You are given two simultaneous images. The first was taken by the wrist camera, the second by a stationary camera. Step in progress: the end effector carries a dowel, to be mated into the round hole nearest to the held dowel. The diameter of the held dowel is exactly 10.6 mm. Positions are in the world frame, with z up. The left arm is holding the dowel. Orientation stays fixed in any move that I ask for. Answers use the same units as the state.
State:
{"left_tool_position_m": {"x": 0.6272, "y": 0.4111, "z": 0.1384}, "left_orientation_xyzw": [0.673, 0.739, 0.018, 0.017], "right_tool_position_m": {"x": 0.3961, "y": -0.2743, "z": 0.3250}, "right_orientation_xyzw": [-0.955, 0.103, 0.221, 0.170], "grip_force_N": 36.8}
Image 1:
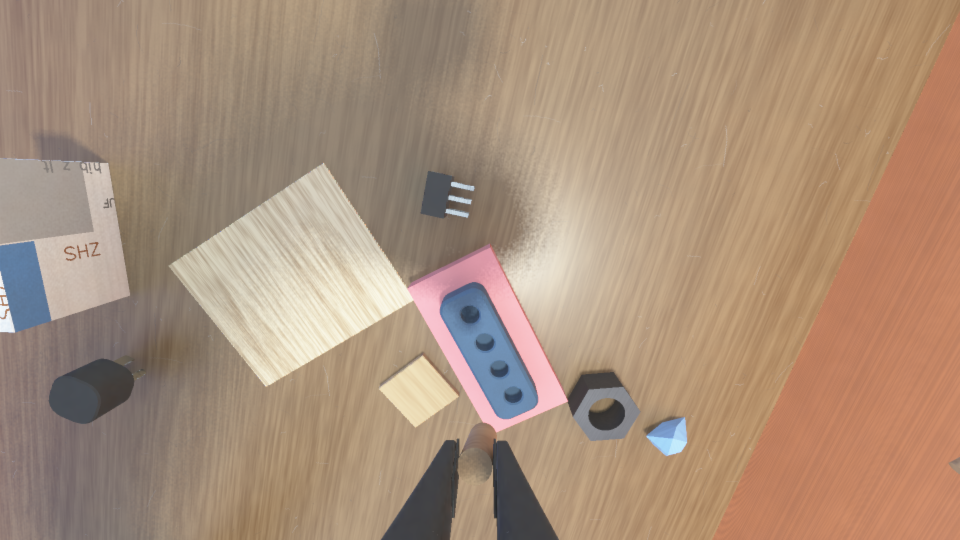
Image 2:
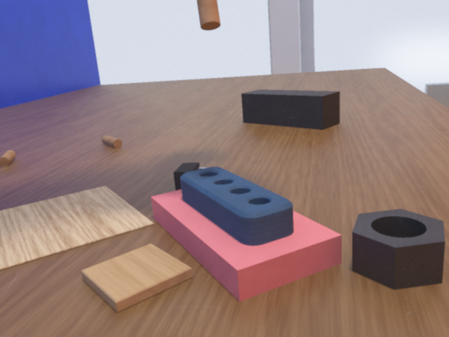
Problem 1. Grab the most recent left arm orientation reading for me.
[0.673, 0.739, 0.018, 0.017]

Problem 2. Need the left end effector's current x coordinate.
0.6272 m
